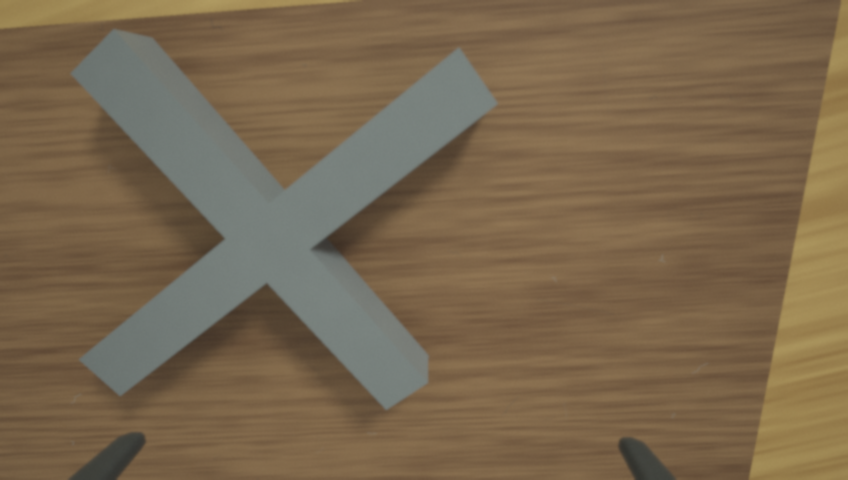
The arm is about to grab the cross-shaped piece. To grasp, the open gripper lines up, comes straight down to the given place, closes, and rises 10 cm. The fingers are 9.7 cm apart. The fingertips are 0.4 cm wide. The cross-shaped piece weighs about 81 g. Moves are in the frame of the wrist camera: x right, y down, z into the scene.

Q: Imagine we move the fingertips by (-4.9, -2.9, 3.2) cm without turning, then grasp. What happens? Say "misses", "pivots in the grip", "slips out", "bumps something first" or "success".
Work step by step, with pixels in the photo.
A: Open fingertips: (42, 284) and (388, 286)
Their height above the table: 3.4 cm
Way in: clear.
Between the pads: nothing. They close 1.7 cm short of it.
Answer: misses
